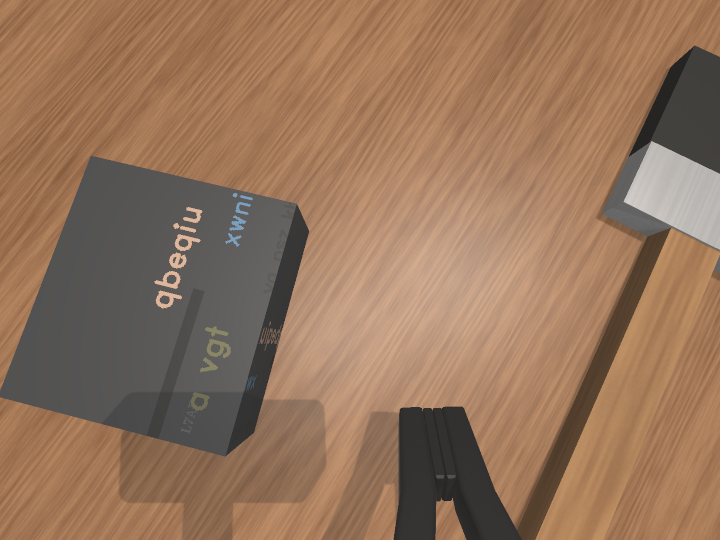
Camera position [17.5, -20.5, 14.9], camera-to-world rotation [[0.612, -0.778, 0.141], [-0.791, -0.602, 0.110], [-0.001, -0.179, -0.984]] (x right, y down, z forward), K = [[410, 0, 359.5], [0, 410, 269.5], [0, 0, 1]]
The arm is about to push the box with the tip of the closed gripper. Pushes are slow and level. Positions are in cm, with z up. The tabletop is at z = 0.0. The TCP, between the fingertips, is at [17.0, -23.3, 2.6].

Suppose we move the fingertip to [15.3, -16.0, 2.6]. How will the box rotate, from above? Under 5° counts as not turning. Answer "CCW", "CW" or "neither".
neither
